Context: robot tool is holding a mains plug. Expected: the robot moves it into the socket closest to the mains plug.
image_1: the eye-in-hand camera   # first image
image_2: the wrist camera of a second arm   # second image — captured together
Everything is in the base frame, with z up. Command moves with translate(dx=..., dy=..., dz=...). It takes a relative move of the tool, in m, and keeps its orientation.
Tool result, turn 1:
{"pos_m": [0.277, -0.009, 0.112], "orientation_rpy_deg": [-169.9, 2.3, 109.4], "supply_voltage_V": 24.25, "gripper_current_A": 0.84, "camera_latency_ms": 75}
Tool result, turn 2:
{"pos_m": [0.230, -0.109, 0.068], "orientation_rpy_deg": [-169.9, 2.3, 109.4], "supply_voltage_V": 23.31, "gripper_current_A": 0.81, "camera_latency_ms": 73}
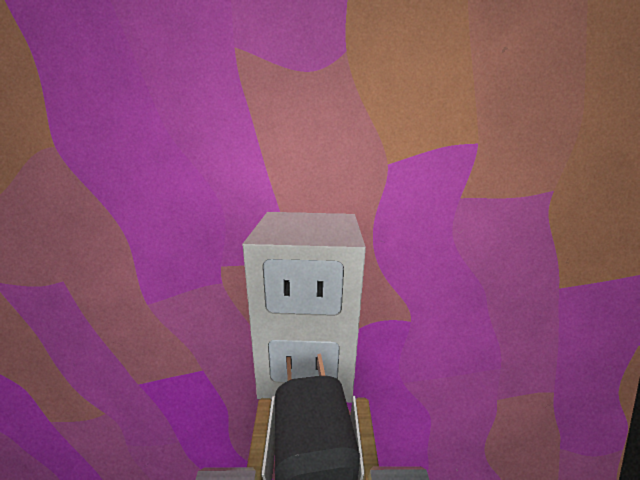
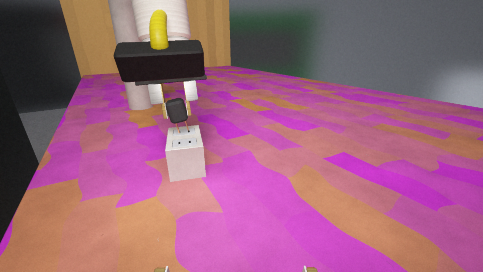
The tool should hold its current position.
translate(dx=0.000, dy=0.000, dz=0.000)
